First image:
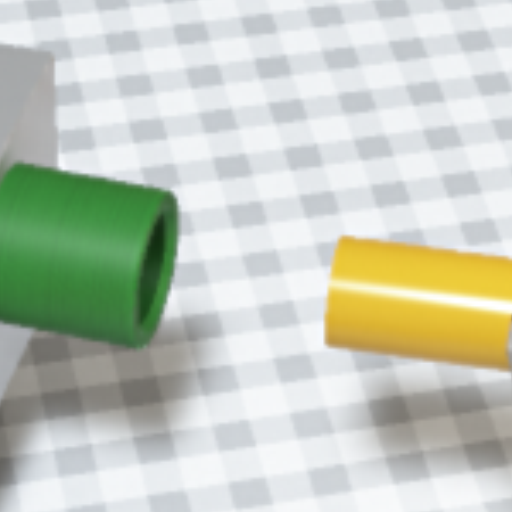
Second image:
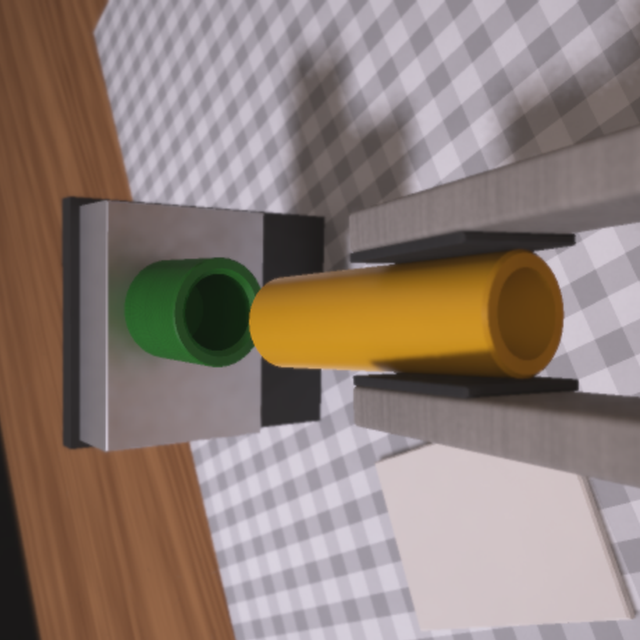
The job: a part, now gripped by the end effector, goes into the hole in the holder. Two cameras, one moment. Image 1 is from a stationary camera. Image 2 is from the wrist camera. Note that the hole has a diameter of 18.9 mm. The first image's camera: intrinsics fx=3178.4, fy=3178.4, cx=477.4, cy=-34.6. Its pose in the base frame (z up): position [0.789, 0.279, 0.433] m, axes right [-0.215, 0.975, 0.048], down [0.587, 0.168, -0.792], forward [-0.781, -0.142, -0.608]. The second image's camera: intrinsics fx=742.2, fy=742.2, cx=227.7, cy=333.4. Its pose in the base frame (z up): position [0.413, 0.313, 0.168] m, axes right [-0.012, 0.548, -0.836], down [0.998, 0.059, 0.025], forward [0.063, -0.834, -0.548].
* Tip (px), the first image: (334, 291)
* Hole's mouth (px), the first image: (157, 270)
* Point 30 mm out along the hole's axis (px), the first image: (332, 303)
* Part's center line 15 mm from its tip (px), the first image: (425, 303)
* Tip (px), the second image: (286, 322)
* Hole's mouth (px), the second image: (221, 312)
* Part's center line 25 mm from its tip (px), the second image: (371, 319)
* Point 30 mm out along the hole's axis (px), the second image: (298, 317)
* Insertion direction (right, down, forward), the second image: [-0.55, -0.06, 0.83]
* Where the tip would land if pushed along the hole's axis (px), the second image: (208, 316)
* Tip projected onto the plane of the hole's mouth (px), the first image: (155, 257)

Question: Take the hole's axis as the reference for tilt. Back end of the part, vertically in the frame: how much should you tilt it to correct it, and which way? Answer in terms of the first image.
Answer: 3°, down

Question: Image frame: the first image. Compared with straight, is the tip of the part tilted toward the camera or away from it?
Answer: The tip is tilted 2° toward the camera.

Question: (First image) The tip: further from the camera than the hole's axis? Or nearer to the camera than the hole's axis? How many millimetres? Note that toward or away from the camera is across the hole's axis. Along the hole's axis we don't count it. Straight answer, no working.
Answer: 3.2 mm nearer

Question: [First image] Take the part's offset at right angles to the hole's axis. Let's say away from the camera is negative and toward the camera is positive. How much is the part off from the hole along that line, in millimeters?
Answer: +3.2 mm

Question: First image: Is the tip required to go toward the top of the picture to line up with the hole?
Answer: No

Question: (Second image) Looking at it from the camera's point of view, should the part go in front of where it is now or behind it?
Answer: behind

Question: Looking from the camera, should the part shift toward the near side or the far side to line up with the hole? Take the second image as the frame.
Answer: Far side
